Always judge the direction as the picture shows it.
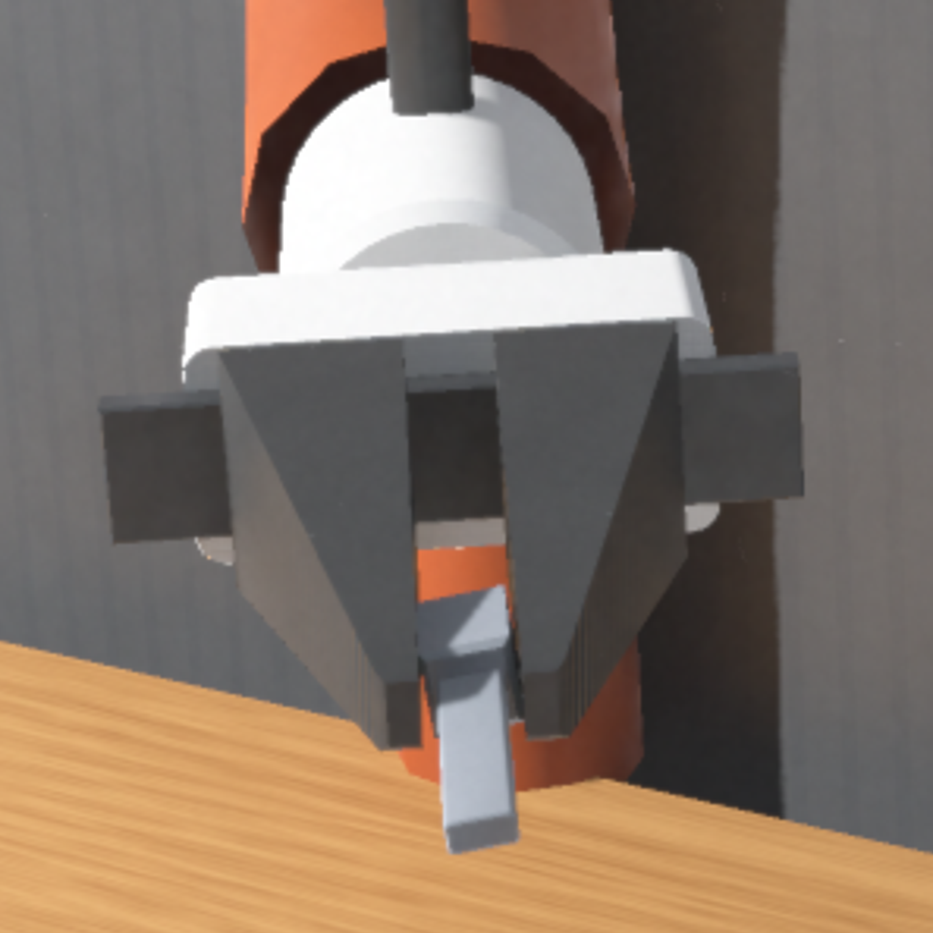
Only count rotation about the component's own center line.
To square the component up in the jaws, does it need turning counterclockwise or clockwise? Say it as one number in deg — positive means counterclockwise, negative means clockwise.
-7.6
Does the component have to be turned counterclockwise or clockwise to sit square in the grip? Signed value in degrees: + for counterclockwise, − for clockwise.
-7.6
